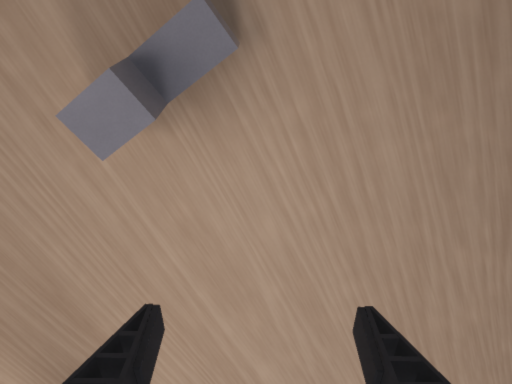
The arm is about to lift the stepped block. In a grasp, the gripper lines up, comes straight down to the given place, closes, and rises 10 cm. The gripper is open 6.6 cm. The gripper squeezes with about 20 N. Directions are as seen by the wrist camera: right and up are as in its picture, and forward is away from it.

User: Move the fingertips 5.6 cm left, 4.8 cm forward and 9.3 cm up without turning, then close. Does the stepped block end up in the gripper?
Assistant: No

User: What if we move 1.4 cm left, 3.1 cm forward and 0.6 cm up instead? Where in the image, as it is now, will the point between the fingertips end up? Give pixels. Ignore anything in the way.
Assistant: (225, 277)

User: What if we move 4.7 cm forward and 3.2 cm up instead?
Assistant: (257, 216)

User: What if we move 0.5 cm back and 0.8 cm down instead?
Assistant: (258, 347)
